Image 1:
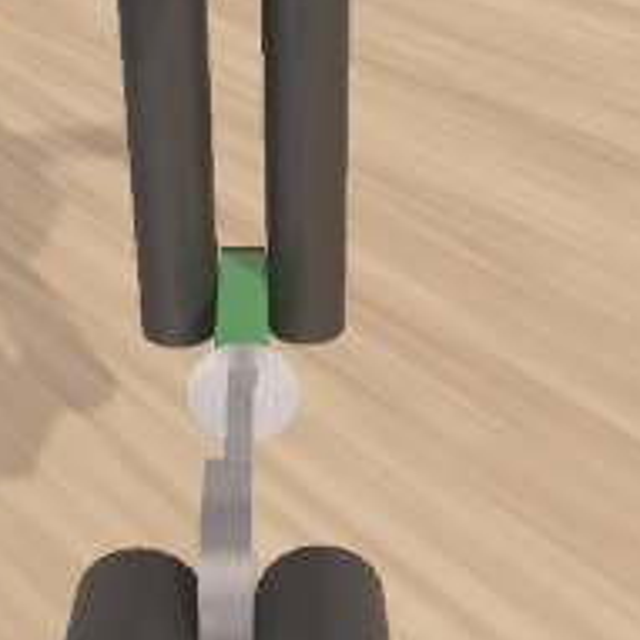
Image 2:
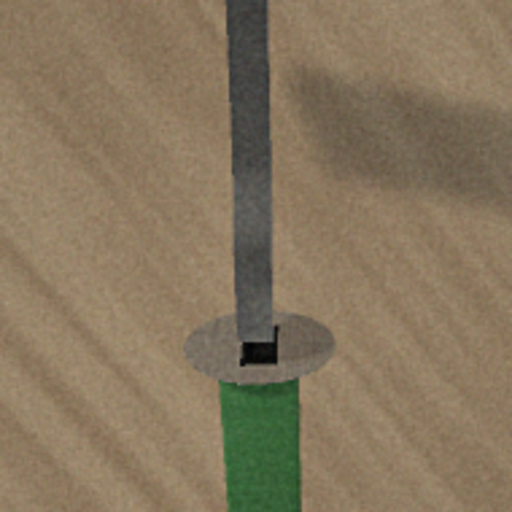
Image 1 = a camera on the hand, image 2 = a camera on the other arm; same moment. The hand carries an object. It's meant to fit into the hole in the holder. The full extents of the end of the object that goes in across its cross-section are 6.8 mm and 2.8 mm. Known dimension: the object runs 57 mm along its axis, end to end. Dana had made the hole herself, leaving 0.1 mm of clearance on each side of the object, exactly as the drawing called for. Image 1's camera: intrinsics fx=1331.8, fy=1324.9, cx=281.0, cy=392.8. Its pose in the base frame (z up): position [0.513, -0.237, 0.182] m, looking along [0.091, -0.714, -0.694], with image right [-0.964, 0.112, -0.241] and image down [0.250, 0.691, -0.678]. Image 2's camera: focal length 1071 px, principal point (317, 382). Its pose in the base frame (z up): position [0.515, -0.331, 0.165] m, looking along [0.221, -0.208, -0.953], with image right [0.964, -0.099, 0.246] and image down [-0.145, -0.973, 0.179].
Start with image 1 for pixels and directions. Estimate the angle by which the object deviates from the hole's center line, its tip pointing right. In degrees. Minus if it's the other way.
1
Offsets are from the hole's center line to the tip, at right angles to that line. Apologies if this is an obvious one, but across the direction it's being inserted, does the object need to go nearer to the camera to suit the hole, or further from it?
further
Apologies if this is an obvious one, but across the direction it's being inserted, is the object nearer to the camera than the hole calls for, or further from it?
nearer
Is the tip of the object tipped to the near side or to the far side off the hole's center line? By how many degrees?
0°
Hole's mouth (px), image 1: (243, 393)
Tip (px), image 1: (242, 378)
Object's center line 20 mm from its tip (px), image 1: (238, 463)
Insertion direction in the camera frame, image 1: [-0.03, -0.43, 0.90]
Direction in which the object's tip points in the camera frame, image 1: [-0.01, -0.43, 0.90]
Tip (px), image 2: (256, 336)
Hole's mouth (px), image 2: (259, 345)
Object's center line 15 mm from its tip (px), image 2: (251, 155)
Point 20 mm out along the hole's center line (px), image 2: (249, 109)
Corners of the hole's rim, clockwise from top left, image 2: (243, 325), (278, 325), (277, 365), (239, 366)
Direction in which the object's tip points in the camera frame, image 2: [-0.01, 0.86, 0.51]
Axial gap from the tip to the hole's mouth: 2.5 mm
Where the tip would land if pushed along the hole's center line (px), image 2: (257, 363)
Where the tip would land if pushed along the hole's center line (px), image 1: (242, 368)
